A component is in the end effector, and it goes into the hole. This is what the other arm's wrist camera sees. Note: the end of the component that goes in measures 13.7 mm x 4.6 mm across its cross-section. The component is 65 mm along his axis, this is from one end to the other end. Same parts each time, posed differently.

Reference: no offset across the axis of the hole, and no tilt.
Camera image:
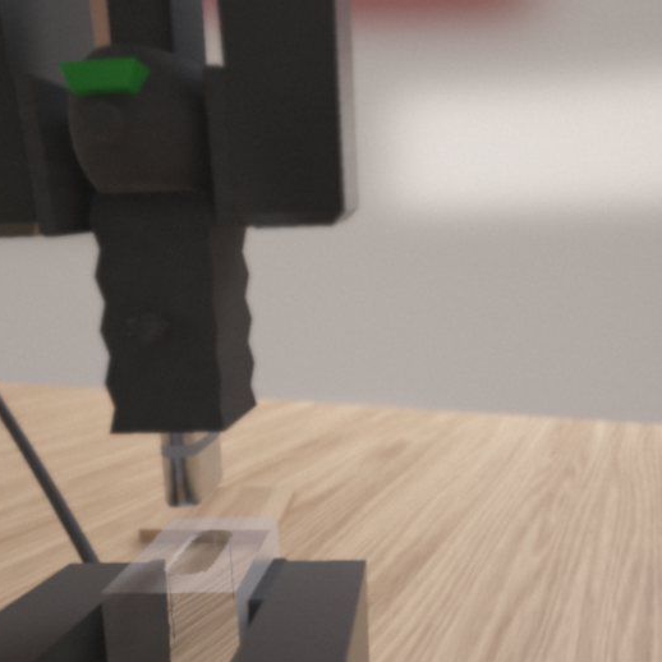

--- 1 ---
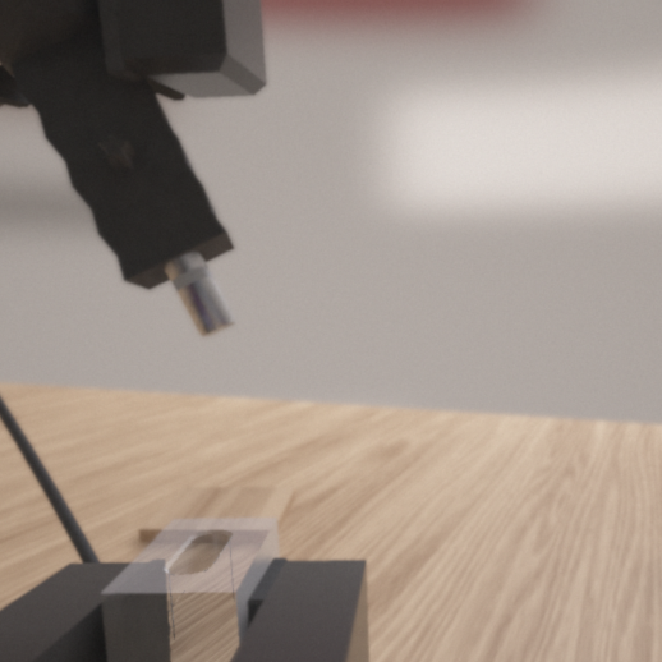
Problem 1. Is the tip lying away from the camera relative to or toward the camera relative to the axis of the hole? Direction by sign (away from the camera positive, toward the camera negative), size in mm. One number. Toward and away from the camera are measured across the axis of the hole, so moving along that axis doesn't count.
4.9
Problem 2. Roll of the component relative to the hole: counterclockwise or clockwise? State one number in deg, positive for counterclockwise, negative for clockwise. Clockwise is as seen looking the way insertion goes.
12
